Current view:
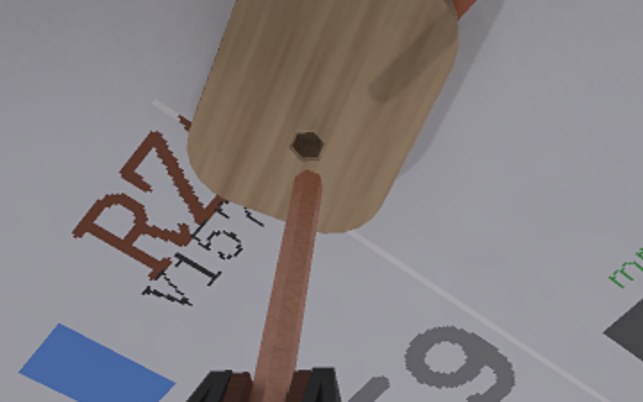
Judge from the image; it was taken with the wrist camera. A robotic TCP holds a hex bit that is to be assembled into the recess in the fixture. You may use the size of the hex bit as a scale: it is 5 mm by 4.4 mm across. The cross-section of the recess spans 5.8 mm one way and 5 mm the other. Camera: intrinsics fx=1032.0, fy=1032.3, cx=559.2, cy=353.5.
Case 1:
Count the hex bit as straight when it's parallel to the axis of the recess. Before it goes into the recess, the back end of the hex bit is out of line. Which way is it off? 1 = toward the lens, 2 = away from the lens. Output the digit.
1
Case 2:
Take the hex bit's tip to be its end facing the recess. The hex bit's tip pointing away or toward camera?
away
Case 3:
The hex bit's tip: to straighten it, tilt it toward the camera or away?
Toward, by 6°.
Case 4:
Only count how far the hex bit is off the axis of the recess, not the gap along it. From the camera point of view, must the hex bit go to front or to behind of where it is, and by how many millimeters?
To front, 1.1 mm
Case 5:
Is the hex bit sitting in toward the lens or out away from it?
out
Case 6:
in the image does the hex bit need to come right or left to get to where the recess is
left
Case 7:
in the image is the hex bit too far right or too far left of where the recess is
too far right
